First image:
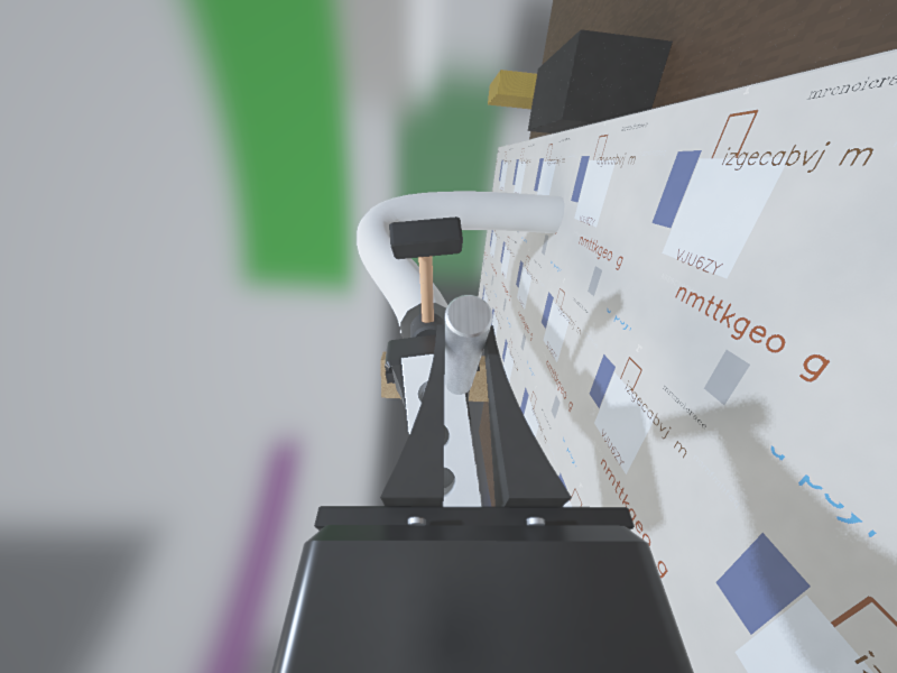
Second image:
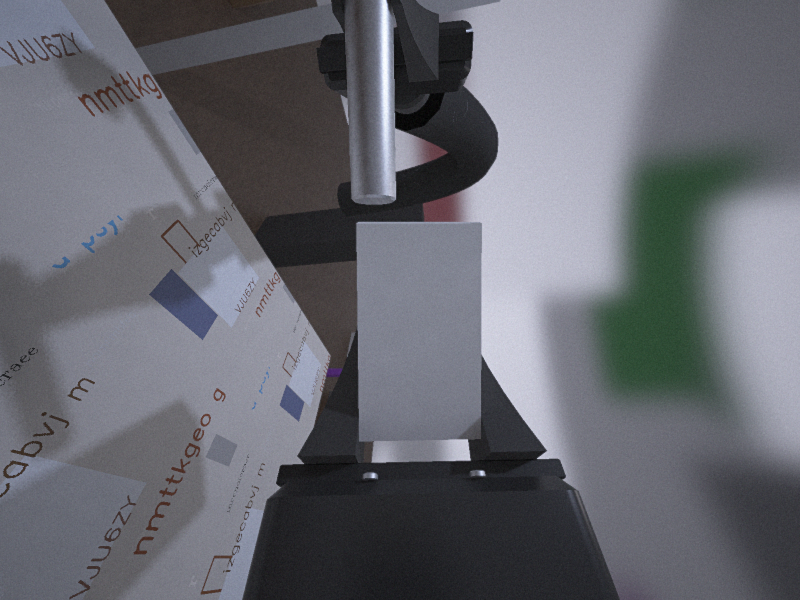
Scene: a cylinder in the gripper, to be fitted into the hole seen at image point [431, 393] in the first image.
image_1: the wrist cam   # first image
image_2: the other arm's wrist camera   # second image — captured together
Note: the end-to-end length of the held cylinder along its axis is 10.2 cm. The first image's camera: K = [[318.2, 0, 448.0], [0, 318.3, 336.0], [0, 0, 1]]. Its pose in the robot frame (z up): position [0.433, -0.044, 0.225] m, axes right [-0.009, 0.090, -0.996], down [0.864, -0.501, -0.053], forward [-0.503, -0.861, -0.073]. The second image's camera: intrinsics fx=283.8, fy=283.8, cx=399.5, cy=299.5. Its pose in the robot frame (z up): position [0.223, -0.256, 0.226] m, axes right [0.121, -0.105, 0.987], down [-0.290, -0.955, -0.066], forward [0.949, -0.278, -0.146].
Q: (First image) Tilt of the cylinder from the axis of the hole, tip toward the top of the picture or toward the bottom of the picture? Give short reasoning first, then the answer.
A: Tip at (458, 381)
50 mm back along its center line: (462, 357)
If it were straight, that would be at (463, 369)
The difference has a component of 11.6 px toward the top of the picture
At about 1.82 px/mm, that's 11.6 / 1.82 = 6.4 mm
Its tail end leans asin(6.4 / 50) = 7° that way, so its tip points toward the bottom of the picture
Answer: down
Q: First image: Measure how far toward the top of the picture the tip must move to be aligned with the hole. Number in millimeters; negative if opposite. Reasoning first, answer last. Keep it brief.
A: Tip at (458, 381), hole at (431, 393)
Gap along the axis ≈ 14.5 mm
Pushed straight in, it lands at (457, 384)
Its miss has a component of 9.6 px toward the top of the picture
Scale that way ≈ 1.38 px/mm
Offset = 9.6 / 1.38 = 7.0 mm
Answer: -7.0
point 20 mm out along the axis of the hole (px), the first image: (430, 390)
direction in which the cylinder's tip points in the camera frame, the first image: [-0.01, 0.39, 0.92]
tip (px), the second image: (373, 201)
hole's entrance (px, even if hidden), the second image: (419, 237)
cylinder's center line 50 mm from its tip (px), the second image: (370, 70)
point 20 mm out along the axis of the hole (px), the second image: (419, 191)
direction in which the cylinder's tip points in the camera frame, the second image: [0.01, 0.99, 0.17]
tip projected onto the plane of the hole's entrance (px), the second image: (374, 235)
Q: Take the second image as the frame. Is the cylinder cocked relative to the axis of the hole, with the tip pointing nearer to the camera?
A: no
